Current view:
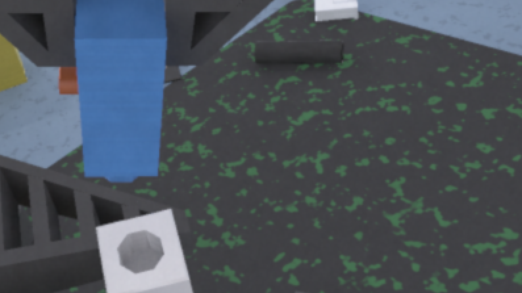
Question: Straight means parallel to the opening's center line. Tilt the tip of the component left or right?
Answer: Right
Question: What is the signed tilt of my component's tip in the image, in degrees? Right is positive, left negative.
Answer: -10°
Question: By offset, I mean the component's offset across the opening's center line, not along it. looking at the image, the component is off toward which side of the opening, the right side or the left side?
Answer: the right side
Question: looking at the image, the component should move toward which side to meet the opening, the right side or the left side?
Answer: the left side
